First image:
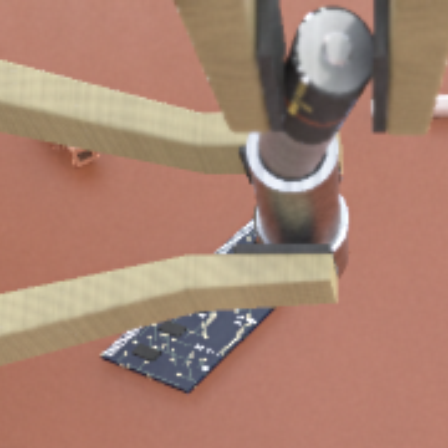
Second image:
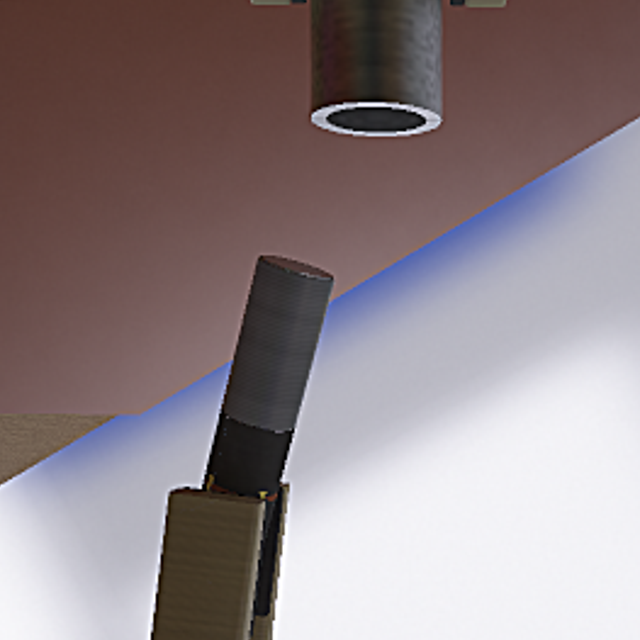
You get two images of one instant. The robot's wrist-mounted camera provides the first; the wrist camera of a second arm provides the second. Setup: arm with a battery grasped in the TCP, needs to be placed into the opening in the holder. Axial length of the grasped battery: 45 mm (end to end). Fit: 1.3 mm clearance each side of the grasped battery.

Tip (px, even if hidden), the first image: (290, 145)
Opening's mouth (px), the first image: (292, 148)
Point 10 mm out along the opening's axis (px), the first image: (288, 116)
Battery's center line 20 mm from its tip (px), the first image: (307, 109)
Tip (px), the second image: (297, 266)
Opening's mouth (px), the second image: (376, 120)
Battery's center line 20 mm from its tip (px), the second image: (261, 406)
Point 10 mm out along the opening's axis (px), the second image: (376, 199)
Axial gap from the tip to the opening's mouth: 0.0185 m
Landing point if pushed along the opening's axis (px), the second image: (295, 122)
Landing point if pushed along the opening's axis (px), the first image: (297, 203)
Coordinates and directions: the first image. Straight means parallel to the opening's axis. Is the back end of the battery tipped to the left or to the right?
right
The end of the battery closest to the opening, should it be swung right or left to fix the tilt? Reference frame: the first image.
It should be swung right.
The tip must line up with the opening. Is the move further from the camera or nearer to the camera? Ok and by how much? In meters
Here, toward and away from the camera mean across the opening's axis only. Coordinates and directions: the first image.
0.0107 m further
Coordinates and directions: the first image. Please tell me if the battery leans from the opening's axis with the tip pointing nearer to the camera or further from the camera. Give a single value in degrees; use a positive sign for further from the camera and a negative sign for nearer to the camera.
19
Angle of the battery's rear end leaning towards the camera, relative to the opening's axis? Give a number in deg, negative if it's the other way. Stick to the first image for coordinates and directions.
19
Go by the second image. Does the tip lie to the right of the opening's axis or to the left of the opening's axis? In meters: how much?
0.0104 m left
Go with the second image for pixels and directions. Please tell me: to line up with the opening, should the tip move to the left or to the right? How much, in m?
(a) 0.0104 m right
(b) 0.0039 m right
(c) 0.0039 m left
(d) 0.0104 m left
a
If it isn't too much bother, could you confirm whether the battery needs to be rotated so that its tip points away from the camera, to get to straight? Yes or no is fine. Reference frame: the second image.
Yes
